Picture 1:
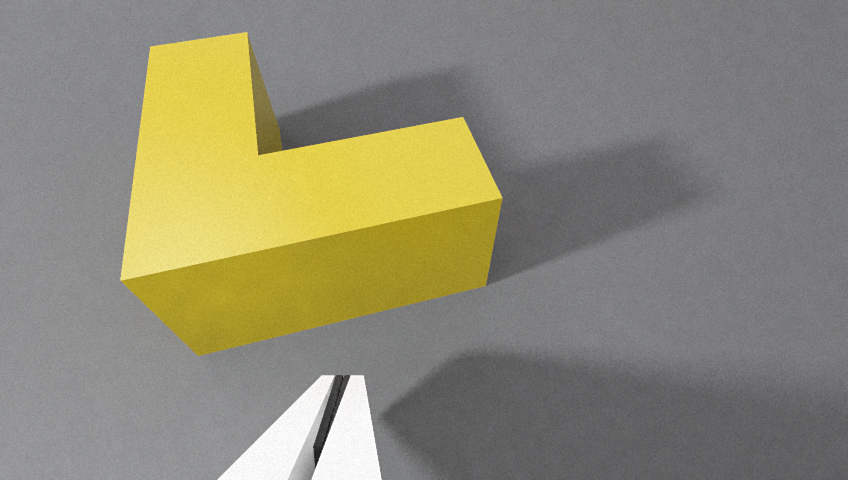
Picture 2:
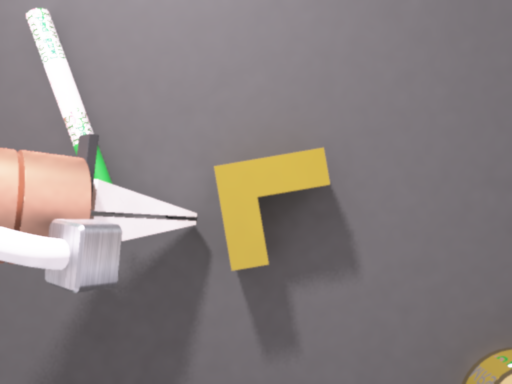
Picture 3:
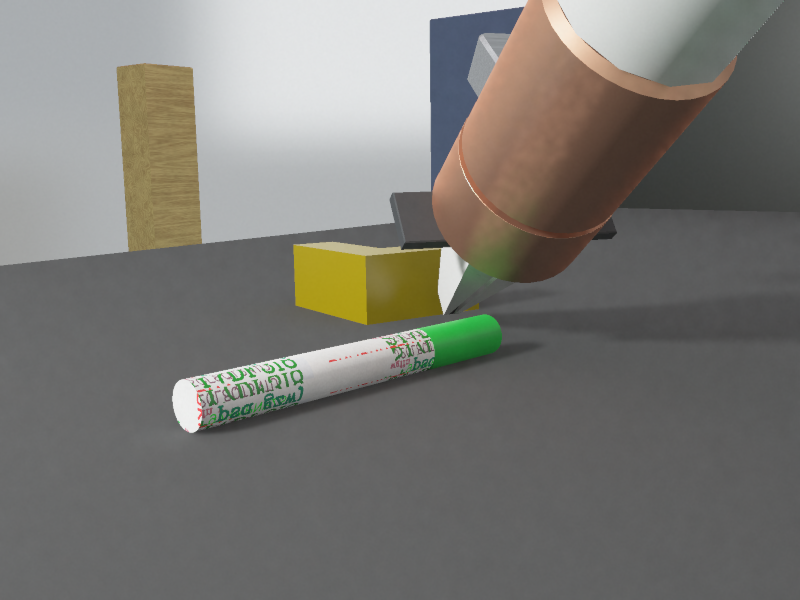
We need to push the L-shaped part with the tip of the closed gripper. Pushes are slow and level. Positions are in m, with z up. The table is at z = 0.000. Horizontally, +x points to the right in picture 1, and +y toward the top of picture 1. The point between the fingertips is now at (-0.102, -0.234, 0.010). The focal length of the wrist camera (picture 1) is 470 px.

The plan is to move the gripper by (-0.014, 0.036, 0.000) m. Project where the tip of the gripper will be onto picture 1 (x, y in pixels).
(303, 251)

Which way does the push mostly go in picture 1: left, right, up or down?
up

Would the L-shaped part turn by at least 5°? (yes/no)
no

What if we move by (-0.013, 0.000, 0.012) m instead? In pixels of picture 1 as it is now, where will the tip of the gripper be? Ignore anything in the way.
(261, 378)
